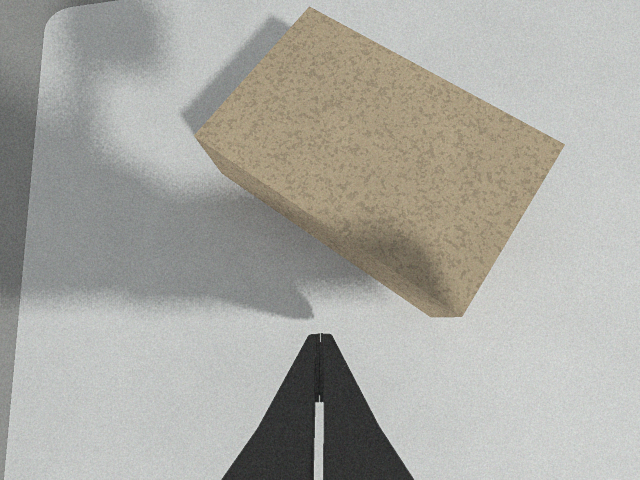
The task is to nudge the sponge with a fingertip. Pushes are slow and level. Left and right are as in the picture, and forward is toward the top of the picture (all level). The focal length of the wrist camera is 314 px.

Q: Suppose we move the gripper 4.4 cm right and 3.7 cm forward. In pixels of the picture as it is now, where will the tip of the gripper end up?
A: [432, 238]

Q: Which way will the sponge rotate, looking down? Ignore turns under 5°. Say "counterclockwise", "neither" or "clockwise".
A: counterclockwise

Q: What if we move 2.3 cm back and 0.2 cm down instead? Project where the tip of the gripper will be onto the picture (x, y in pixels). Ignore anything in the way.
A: [320, 406]

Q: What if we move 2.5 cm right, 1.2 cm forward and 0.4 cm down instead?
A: [386, 304]

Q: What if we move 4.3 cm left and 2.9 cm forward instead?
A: [211, 261]

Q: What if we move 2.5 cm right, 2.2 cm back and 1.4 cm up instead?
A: [401, 418]

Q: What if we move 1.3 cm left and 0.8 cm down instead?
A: [287, 336]
